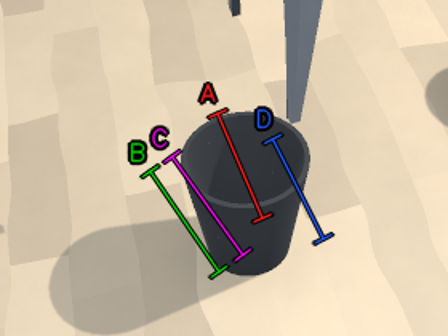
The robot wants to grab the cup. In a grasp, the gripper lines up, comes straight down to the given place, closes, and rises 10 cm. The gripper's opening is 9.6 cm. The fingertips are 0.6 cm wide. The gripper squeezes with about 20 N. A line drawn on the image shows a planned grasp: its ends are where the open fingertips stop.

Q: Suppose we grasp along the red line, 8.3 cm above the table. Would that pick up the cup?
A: Yes.
